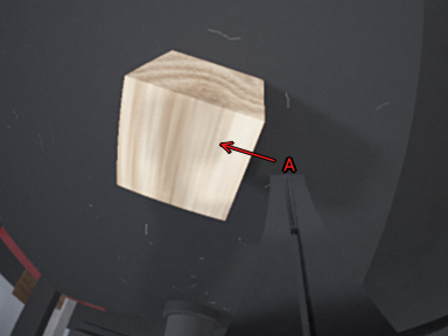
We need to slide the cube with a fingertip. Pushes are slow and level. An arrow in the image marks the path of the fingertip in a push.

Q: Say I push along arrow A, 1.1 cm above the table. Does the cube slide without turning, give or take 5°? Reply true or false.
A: false
